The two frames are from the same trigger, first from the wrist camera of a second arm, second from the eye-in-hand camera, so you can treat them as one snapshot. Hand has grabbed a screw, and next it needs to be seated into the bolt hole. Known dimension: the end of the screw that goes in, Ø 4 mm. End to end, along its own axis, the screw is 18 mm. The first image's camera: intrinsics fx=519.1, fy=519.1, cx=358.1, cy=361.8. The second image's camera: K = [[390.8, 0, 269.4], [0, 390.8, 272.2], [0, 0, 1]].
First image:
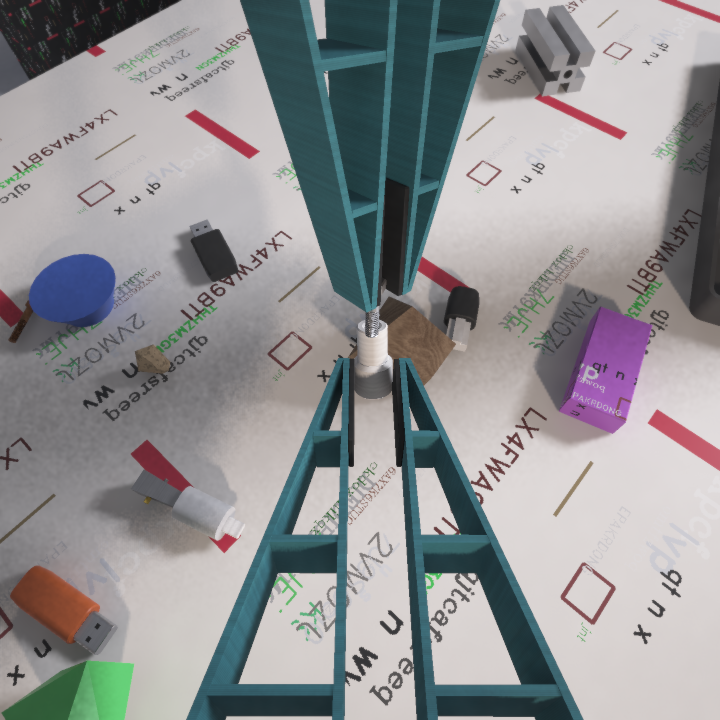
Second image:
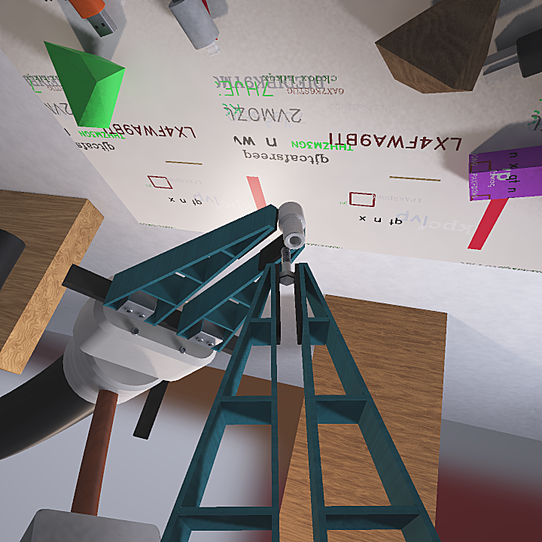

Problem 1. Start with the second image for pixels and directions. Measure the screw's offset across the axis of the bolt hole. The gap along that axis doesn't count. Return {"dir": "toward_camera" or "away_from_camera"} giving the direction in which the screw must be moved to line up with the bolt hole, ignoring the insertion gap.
{"dir": "toward_camera"}

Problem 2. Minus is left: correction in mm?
4.4 mm

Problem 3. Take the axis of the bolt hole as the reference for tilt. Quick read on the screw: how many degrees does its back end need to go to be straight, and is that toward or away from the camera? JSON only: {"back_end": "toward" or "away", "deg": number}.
{"back_end": "toward", "deg": 6}

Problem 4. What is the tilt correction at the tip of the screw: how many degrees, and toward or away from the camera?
6° away from the camera

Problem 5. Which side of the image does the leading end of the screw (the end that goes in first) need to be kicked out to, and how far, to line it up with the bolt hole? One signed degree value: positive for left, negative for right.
3°
